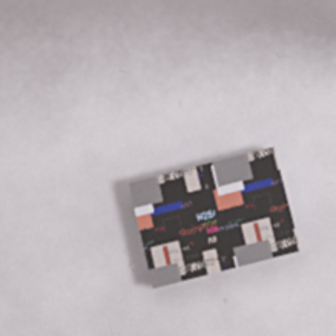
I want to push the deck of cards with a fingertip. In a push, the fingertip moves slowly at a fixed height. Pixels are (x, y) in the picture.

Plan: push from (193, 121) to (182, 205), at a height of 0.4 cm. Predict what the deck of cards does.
It slides, and turns counterclockwise by about 20° (seen from above).
